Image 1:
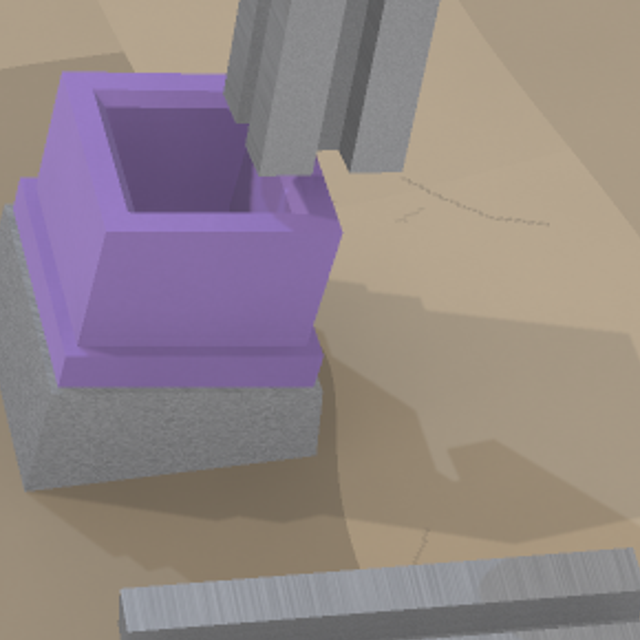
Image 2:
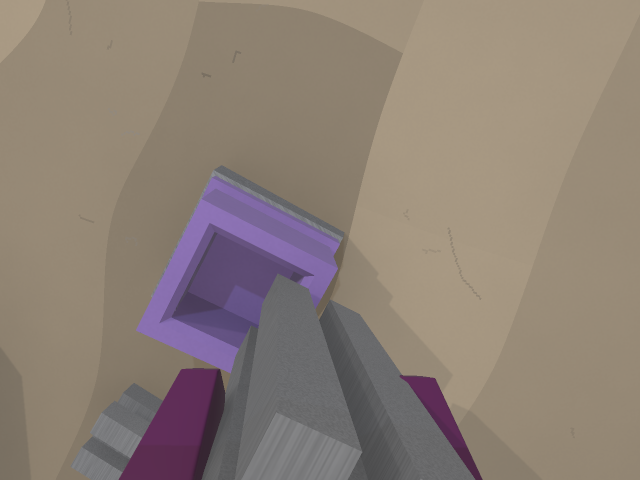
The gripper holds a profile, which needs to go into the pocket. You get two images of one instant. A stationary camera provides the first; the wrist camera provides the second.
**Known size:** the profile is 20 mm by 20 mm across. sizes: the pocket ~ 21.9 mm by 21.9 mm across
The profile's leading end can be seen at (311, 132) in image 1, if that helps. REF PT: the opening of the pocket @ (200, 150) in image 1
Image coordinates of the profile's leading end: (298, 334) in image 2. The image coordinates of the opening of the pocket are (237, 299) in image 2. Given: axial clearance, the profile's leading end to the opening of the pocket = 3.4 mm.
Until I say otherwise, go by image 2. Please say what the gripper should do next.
Swing the profile's tail end 7 degrees away from the camera, pivoting on its tip. Shift the profile 14.0 mm left and 5.5 mm toward the camera. Then push it straight in.

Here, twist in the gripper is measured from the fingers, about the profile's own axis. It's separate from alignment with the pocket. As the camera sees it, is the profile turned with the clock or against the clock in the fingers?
with

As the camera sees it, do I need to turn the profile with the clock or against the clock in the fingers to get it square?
against
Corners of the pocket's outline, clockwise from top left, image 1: (107, 97), (259, 99), (295, 205), (137, 203)
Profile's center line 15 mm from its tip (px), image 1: (330, 37)
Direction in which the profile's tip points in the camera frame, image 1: [-0.07, 0.74, 0.67]
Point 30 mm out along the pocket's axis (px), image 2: (217, 361)
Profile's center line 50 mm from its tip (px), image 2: (315, 458)
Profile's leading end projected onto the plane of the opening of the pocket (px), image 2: (297, 328)
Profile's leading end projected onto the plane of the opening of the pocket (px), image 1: (305, 151)
